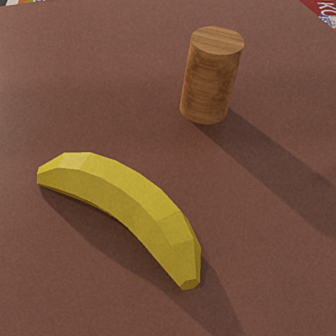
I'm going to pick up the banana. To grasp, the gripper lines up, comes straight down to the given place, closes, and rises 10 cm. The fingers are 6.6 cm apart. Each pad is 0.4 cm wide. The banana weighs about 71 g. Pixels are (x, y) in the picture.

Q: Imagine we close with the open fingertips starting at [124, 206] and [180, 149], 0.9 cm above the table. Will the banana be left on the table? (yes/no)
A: yes
